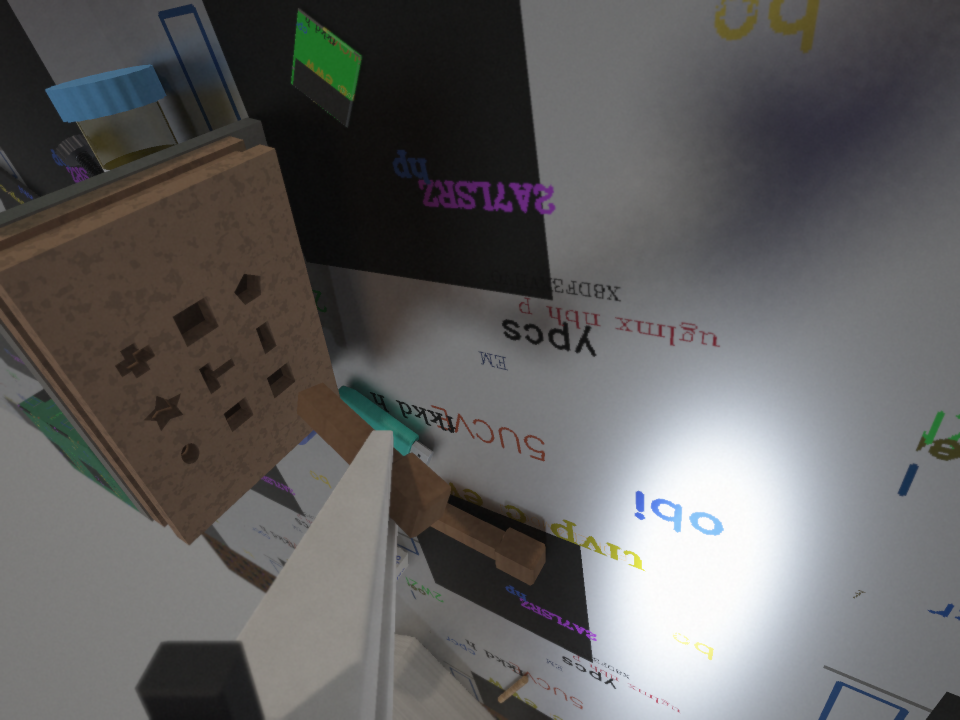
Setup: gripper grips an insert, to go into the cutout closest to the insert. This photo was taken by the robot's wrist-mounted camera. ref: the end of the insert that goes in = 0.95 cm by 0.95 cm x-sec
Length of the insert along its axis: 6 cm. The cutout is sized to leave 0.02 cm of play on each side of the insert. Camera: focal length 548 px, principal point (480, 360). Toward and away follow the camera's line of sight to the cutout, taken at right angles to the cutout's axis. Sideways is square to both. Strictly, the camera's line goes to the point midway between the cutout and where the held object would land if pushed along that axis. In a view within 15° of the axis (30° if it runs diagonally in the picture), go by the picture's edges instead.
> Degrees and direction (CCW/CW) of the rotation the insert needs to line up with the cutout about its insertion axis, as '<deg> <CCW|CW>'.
14 CCW

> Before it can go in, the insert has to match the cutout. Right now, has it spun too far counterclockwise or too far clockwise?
clockwise

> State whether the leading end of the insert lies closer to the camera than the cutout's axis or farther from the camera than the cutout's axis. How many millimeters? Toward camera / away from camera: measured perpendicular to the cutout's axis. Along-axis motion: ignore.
Closer, 0.7 mm

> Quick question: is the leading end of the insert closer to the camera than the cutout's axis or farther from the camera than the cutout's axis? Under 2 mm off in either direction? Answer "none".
none

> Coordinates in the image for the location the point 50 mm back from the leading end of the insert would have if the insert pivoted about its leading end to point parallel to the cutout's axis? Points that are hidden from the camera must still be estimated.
(430, 458)

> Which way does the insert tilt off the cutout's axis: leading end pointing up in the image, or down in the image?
Up

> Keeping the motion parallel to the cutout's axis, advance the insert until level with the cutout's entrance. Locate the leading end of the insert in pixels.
(278, 382)

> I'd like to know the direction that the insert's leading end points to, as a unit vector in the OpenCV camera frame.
[-0.73, -0.54, 0.42]

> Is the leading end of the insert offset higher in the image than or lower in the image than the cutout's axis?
Lower

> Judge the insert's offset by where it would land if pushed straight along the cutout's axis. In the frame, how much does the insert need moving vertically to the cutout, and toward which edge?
1.1 mm, toward the top edge

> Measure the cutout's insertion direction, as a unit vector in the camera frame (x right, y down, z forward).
[-0.85, -0.34, 0.39]

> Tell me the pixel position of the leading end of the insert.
(309, 397)

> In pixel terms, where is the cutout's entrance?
(281, 379)

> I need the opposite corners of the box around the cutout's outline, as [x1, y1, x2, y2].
[266, 361, 295, 398]
